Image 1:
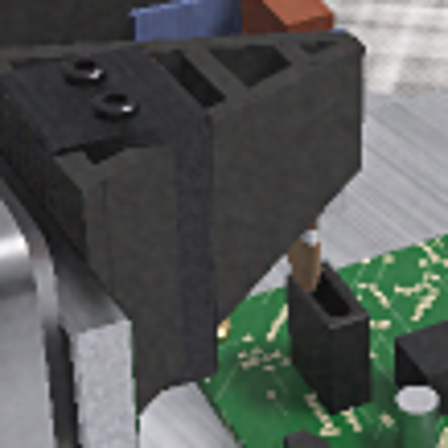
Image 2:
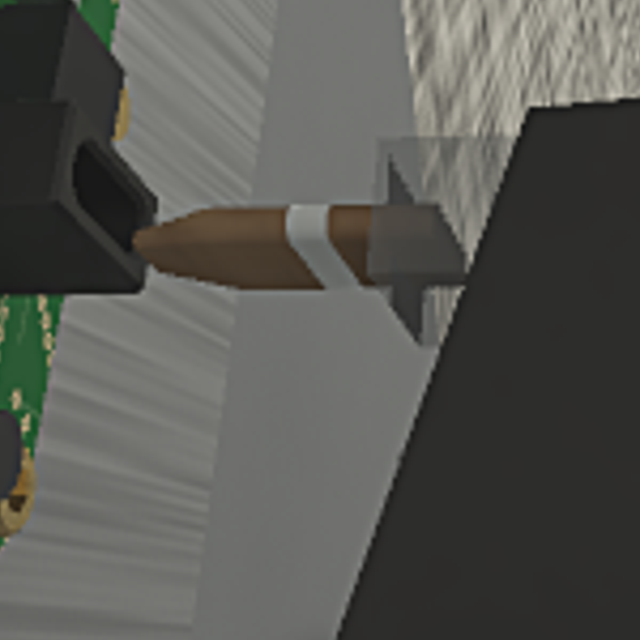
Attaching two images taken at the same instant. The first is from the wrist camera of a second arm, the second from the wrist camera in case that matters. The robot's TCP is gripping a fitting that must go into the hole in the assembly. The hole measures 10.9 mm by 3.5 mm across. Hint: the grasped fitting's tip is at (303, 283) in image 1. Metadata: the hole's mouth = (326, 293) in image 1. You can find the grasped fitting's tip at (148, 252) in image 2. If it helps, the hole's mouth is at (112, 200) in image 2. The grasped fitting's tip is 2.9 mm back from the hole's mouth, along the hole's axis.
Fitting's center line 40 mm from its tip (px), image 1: (287, 25)
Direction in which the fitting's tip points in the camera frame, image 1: [0.01, 0.76, 0.66]
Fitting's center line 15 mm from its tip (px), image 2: (396, 247)
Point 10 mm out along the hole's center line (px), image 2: (272, 196)
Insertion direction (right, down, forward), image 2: [-0.99, 0.04, 0.15]
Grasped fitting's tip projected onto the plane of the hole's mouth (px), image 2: (102, 253)
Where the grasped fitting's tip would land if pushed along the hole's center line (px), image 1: (304, 300)
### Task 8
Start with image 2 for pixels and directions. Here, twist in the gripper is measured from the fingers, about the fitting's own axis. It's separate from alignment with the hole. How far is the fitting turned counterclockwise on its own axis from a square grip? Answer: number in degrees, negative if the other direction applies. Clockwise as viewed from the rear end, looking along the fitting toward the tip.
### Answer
-1
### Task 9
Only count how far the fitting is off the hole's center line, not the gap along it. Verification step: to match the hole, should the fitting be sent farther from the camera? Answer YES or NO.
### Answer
YES
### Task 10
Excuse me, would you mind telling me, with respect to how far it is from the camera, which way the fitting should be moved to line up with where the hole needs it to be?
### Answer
Farther from the camera
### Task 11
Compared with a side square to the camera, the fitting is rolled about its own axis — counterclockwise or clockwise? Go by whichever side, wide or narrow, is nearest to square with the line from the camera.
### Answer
Clockwise
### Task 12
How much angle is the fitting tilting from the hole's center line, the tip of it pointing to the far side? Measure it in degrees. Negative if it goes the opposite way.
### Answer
0
